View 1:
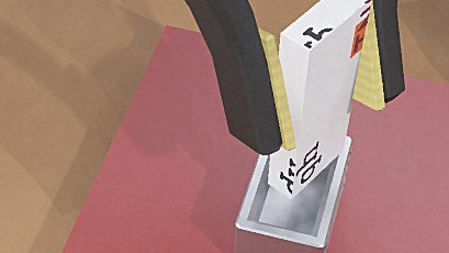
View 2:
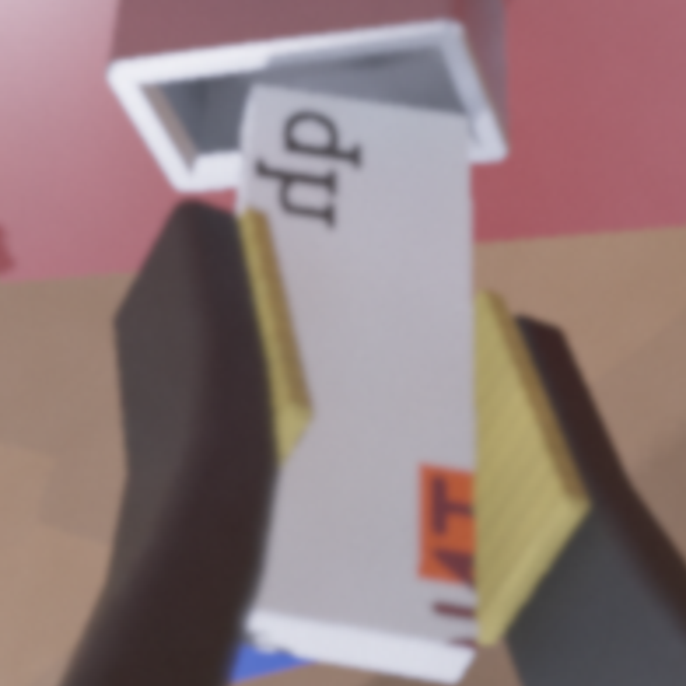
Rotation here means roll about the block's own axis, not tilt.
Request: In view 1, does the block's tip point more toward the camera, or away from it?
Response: away
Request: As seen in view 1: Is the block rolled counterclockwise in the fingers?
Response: yes
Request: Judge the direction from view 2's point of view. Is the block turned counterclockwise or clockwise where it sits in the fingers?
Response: counterclockwise
